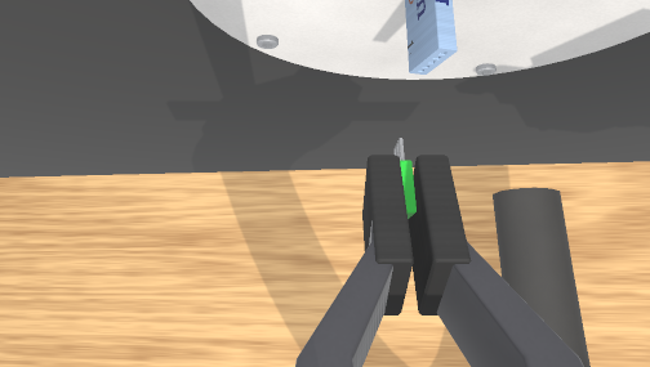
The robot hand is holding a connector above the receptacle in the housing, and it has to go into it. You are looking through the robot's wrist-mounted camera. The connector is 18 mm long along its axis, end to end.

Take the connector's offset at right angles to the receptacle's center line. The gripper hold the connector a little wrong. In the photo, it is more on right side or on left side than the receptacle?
Left side
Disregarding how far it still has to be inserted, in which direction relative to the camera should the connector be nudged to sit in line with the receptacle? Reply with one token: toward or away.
toward
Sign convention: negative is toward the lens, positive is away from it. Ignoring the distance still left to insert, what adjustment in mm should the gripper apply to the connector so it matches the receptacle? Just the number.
-23.3
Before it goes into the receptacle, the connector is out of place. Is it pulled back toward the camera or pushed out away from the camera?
Pushed out
